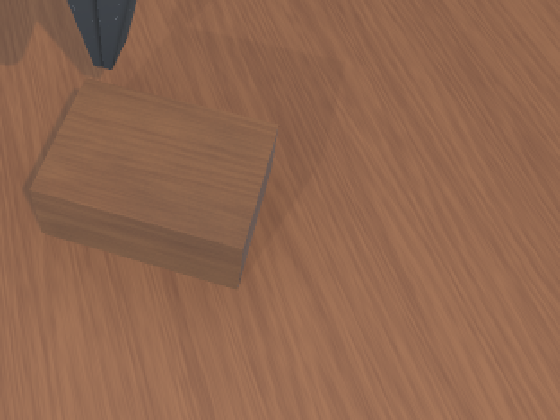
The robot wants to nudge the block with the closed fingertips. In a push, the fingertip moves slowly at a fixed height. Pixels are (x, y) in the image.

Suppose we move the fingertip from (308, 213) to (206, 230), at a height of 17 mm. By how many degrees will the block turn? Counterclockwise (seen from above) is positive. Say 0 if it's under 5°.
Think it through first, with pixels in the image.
In the image, it goes mostly left.
The center of mass is at (158, 179). Projected to the push's height, it's at (158, 174).
The push's line passes below the center of mass.
Pushing left, below the center of mass, turns it clockwise.
Answer: -14
